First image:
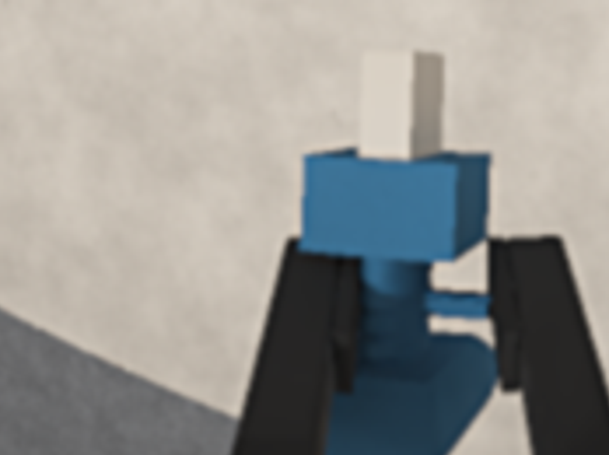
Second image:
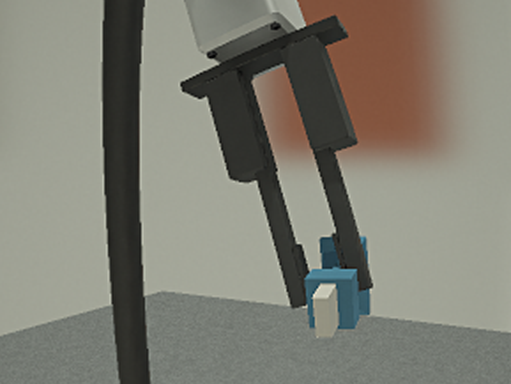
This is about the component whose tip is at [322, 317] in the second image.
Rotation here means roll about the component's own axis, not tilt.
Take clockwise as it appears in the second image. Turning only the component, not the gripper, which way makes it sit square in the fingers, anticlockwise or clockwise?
anticlockwise
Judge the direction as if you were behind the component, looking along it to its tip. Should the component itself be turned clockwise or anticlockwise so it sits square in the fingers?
clockwise
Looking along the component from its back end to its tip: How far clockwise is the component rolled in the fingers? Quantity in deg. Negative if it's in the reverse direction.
-15
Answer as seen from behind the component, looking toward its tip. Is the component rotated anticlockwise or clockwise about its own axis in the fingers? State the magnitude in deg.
anticlockwise, 15°
